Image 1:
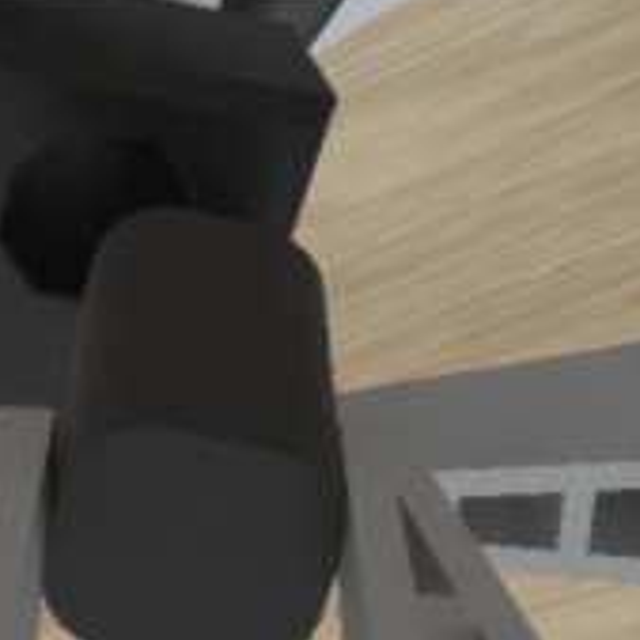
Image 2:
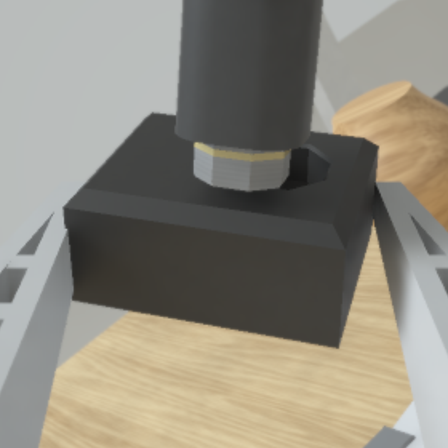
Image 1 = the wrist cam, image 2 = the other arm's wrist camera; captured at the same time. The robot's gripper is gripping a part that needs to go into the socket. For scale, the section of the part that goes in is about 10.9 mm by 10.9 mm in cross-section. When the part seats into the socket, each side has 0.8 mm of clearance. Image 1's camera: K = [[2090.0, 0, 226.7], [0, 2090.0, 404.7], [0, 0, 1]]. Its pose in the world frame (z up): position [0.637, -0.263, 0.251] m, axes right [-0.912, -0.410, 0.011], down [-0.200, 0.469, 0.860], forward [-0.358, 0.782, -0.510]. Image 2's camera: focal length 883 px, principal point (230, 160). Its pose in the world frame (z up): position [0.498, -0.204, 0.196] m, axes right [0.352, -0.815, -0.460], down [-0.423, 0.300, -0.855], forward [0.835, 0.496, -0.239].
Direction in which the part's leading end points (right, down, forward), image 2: [-0.07, 0.97, 0.25]
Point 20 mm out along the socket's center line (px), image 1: (147, 361)

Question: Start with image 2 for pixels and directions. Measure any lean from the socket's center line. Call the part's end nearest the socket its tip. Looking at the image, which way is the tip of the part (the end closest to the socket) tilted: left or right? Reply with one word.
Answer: left

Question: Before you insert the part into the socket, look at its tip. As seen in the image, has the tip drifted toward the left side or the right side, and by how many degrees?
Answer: The left side, 4 degrees
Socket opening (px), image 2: (279, 163)
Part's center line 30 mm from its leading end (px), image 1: (194, 497)

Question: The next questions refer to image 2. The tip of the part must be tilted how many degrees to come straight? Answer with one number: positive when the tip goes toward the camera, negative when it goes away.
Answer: -12°

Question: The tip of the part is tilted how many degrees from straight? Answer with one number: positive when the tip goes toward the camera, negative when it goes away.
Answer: +12°
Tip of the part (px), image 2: (240, 177)
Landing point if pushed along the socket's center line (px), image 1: (196, 272)
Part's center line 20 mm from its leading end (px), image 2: (253, 12)
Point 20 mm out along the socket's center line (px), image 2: (283, 15)

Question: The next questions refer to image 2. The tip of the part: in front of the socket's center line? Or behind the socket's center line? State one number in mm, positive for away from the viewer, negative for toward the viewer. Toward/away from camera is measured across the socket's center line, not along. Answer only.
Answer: -7.3

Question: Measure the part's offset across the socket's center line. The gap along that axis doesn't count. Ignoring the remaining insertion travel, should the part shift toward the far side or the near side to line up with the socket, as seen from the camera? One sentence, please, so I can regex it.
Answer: It should shift toward the far side.
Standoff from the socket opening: 1.7 mm
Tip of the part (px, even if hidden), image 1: (201, 283)
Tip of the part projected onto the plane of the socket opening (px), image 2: (240, 189)
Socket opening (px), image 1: (96, 217)

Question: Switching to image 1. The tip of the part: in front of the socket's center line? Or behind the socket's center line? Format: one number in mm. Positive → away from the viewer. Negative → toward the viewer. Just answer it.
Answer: 7.1
